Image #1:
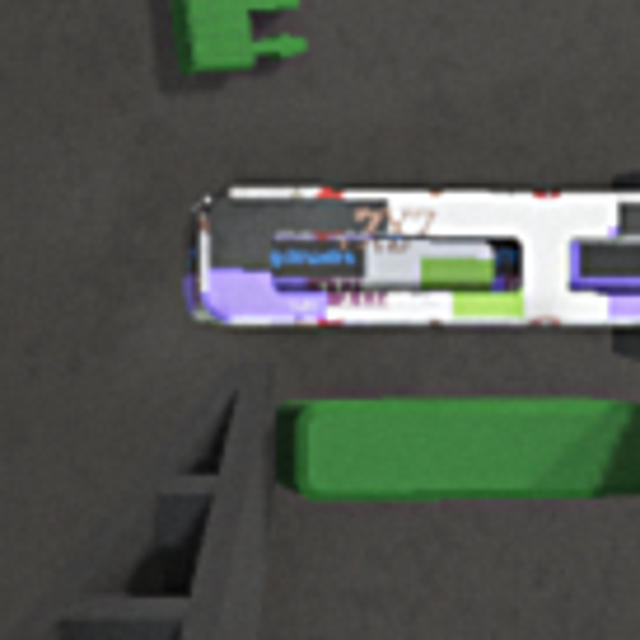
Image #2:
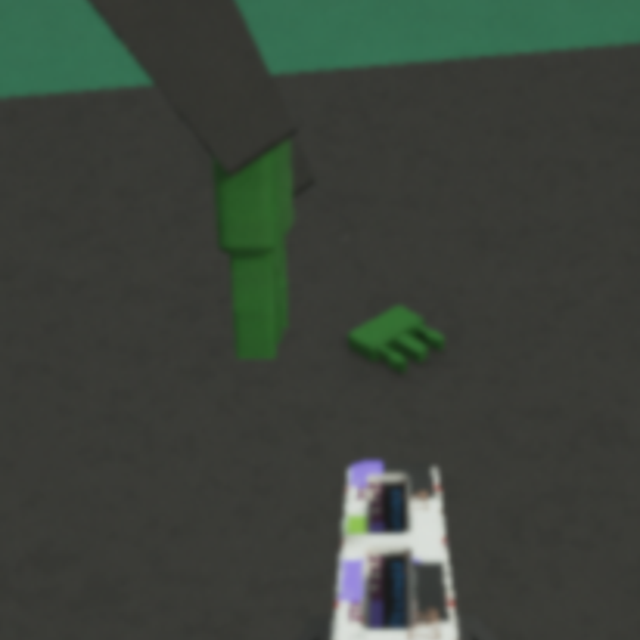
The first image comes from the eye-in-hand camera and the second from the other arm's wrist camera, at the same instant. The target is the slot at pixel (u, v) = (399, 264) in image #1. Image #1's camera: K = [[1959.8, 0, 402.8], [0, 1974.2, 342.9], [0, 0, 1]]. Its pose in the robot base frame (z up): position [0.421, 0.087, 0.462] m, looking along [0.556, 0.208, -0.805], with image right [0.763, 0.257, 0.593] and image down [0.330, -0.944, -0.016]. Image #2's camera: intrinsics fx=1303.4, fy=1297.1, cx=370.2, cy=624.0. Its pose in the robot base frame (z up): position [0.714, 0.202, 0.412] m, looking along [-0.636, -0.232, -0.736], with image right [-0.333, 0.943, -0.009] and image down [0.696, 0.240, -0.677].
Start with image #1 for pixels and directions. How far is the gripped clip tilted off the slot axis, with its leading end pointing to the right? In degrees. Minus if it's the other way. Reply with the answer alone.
0.0

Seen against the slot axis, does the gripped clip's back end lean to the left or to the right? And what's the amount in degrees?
0.0°

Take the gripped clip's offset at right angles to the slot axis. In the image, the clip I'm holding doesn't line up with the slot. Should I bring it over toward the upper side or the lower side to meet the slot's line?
upper

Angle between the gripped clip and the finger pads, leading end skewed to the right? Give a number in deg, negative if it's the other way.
-14.1
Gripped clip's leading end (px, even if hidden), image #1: (404, 436)
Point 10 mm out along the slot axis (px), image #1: (417, 260)
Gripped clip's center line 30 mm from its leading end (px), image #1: (470, 449)
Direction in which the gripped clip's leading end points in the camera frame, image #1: [-0.21, 0.00, 0.98]
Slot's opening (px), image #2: (387, 502)
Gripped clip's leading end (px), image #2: (263, 340)
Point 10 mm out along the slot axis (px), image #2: (387, 445)
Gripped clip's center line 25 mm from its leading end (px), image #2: (255, 184)
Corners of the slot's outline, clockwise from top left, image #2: (366, 474), (408, 474), (412, 534), (364, 534)
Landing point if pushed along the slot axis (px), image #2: (271, 494)
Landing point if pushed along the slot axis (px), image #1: (358, 426)
